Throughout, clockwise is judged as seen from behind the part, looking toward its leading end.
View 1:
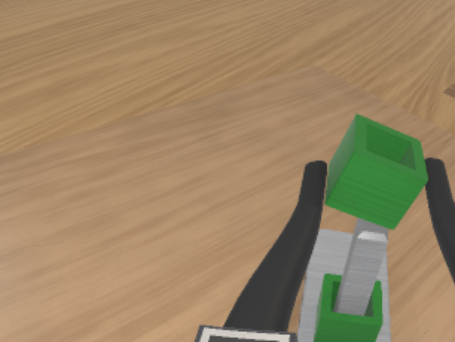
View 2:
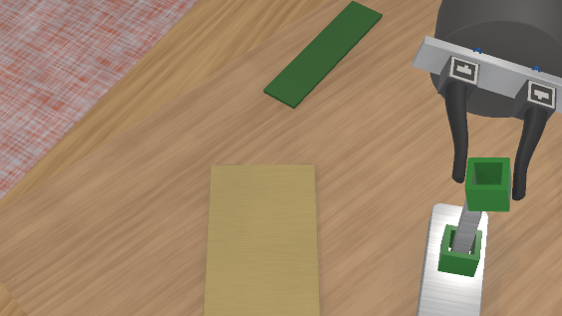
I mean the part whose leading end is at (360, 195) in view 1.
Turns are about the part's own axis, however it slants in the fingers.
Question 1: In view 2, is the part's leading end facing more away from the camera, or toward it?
Away
